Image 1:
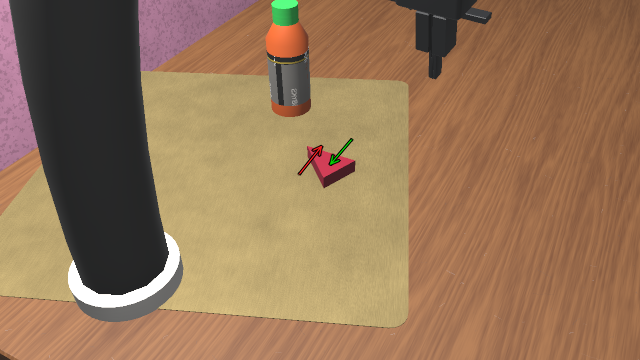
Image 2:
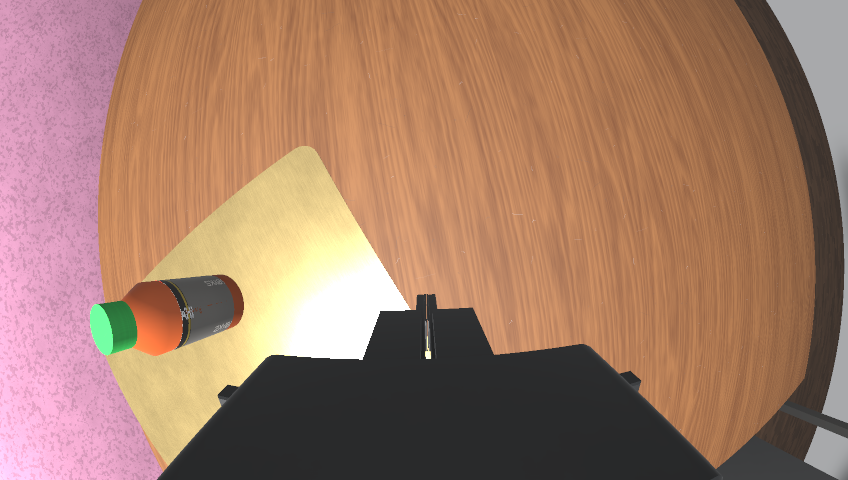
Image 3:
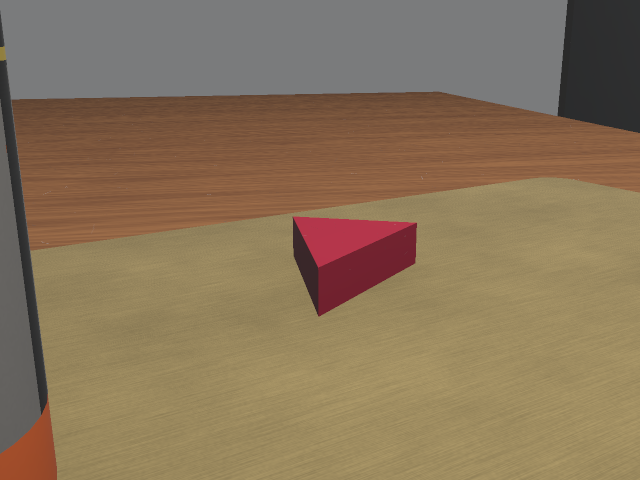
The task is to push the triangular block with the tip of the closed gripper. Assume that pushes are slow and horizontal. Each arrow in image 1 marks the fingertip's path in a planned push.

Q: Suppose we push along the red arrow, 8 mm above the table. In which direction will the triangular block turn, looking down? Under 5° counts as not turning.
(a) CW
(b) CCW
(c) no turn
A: a

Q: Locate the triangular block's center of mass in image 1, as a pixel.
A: (328, 166)
